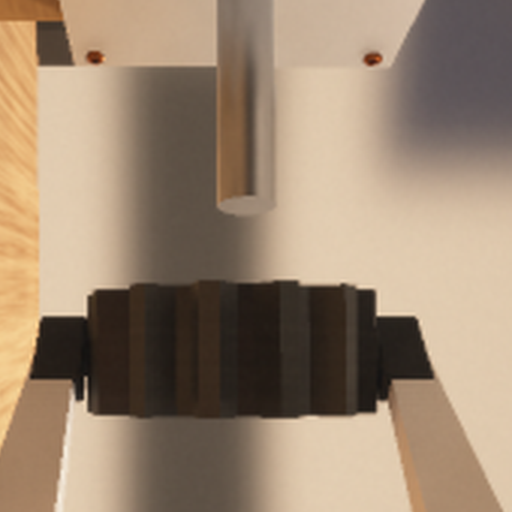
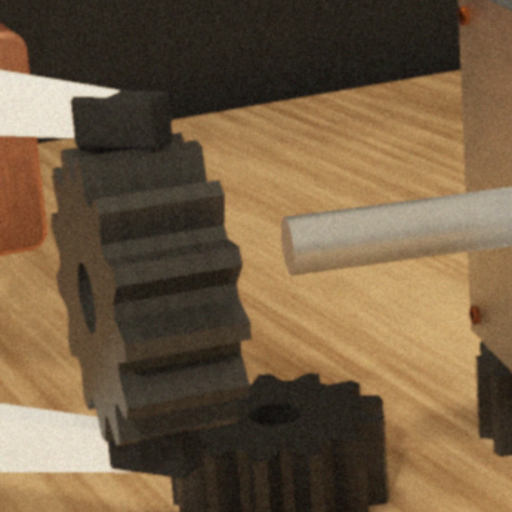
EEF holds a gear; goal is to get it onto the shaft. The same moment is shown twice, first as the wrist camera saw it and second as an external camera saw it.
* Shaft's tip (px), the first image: (246, 206)
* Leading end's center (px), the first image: (230, 295)
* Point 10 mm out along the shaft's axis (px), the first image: (247, 256)
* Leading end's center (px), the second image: (203, 278)
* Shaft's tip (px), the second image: (287, 246)
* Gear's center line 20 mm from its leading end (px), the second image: (99, 296)
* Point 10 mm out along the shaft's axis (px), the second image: (236, 253)
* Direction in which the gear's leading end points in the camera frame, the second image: [0.94, -0.16, 0.31]
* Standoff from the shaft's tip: 17.0 mm
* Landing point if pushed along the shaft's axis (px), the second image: (291, 266)
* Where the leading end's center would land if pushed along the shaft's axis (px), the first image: (229, 210)

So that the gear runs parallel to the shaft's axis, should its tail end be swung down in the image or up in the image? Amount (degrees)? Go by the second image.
Up, 2°

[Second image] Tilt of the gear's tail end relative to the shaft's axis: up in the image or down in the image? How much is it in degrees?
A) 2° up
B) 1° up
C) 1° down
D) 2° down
D

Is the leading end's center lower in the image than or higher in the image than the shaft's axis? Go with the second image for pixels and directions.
Lower

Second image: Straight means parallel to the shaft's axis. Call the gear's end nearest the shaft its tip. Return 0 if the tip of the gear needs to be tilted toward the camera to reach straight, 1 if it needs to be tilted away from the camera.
0
